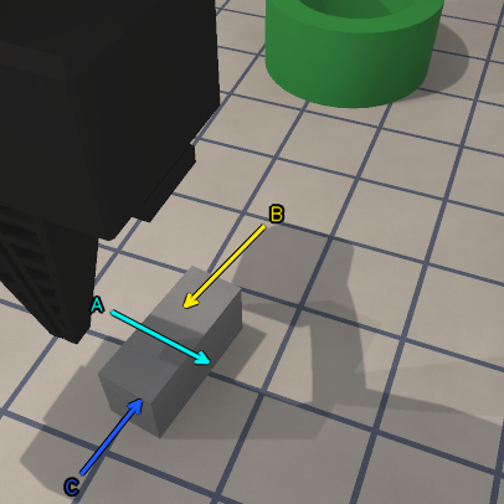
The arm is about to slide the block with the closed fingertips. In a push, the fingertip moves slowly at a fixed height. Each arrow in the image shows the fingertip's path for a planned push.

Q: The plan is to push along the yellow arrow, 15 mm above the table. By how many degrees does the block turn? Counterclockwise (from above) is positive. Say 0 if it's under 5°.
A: 9
